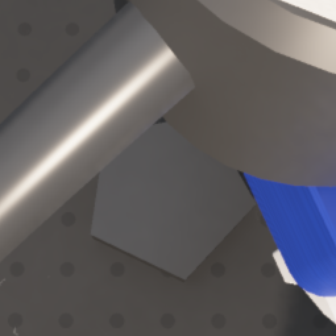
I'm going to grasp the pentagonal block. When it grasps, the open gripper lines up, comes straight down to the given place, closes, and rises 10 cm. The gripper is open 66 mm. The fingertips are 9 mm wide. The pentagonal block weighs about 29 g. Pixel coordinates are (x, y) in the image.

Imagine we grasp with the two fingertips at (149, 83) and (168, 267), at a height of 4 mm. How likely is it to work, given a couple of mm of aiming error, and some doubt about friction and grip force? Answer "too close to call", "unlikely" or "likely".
unlikely
